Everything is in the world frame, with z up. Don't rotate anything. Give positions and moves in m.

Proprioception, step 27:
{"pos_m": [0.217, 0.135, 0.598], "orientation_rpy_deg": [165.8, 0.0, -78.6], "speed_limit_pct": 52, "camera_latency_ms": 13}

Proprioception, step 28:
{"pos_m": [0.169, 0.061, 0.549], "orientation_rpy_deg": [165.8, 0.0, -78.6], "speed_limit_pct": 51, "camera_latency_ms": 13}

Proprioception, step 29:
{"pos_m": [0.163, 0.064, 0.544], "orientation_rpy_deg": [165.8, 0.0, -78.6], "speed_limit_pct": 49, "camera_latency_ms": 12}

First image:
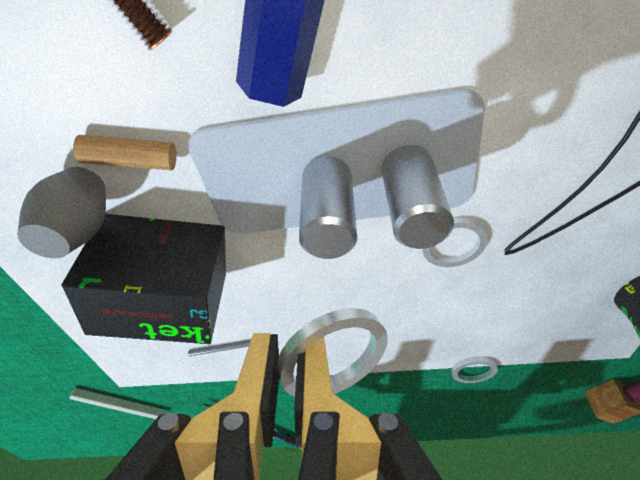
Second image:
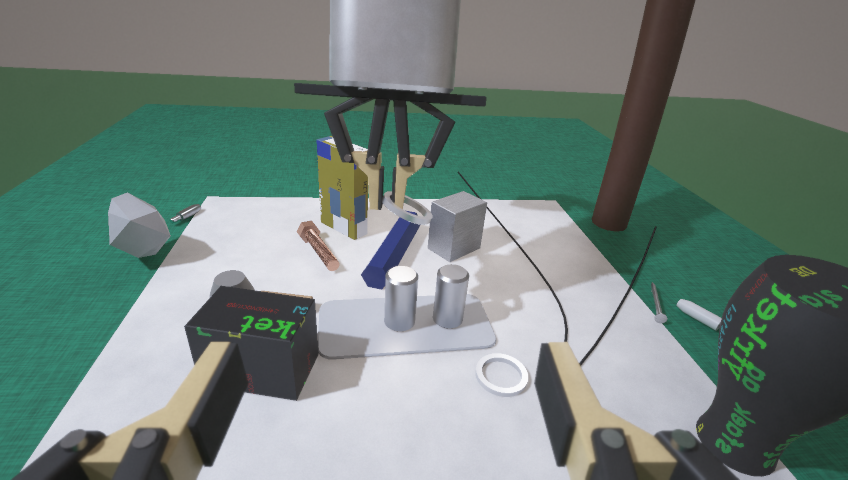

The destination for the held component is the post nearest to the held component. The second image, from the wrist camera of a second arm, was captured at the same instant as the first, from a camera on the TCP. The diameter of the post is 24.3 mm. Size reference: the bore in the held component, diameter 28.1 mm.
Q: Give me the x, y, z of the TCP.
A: [0.163, 0.064, 0.544]
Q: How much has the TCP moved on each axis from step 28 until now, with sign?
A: [-0.006, 0.003, -0.005]
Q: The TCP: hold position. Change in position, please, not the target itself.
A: [0.000, 0.000, 0.000]
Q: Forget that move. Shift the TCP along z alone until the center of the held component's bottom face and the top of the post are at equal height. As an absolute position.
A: [0.163, 0.064, 0.493]
